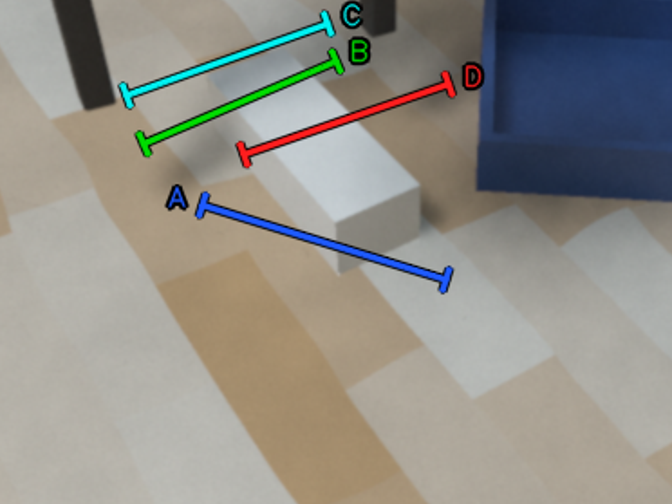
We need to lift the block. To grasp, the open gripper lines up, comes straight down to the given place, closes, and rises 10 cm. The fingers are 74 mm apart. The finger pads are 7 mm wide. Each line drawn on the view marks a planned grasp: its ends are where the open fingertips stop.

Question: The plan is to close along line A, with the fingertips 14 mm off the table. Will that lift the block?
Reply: No.
